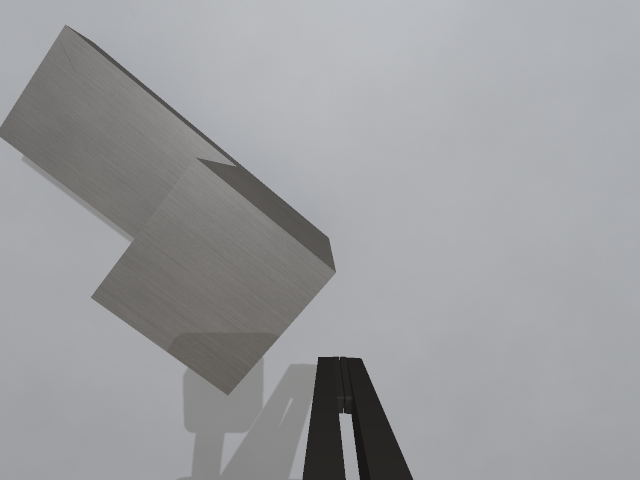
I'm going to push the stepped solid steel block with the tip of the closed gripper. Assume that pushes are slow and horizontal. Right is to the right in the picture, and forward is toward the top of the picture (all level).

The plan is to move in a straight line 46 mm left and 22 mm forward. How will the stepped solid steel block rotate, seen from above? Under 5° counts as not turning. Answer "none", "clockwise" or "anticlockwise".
clockwise

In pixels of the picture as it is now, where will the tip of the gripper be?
(207, 306)

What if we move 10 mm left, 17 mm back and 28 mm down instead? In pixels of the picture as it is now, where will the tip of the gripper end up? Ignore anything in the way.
(312, 363)

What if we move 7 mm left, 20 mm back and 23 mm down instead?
(319, 375)

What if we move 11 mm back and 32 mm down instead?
(334, 345)

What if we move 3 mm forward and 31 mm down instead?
(334, 319)

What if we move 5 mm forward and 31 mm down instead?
(334, 314)

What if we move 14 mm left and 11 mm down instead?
(302, 348)
